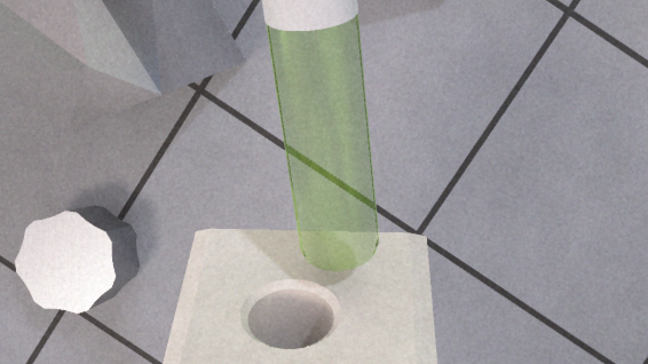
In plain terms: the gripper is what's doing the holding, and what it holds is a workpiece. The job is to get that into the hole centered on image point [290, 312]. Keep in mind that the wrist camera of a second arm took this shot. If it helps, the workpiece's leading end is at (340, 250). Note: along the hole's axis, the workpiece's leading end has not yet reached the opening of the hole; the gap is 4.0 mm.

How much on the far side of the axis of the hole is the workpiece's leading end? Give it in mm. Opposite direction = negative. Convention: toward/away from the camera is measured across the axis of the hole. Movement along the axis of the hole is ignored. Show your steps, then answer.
Tip at (340, 250), hole at (290, 312)
Gap along the axis ≈ 4.0 mm
Pushed straight in, it lands at (340, 279)
Its miss has a component of 32.0 px further from the camera
Scale that way ≈ 6.57 px/mm
Offset = 32.0 / 6.57 = 4.9 mm
So: +4.9
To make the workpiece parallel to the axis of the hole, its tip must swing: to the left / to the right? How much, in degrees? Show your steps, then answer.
Tip at (340, 250)
20 mm back along its center line: (318, 66)
If it were straight, that would be at (342, 76)
The difference has a component of 23.9 px to the left
At about 11.18 px/mm, that's 23.9 / 11.18 = 2.1 mm
Its tail end leans asin(2.1 / 20) = 6° that way, so its tip points to the right
So: 6 degrees left
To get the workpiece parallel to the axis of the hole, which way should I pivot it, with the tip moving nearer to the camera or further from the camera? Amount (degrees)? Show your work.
If it were straight, the workpiece would be seen about 50° from end-on
It's seen about 57° from end-on
Its tail end leans 57 - 50 = 7° further from the camera, so its tip points nearer to the camera
So: 7 degrees further
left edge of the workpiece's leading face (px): (305, 254)
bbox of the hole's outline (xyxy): [247, 284, 333, 343]
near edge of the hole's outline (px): (290, 343)
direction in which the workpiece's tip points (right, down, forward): [0.09, 0.84, 0.53]
